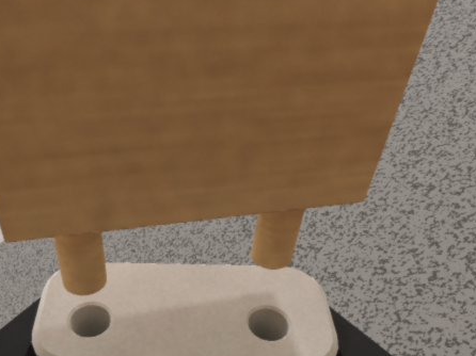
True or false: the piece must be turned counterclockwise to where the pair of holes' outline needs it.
False

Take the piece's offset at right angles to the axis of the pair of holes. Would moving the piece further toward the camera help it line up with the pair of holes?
Yes

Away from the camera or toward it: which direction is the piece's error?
Away from the camera.

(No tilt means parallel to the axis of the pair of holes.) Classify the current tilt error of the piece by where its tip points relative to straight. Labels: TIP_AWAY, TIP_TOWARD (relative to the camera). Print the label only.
TIP_TOWARD
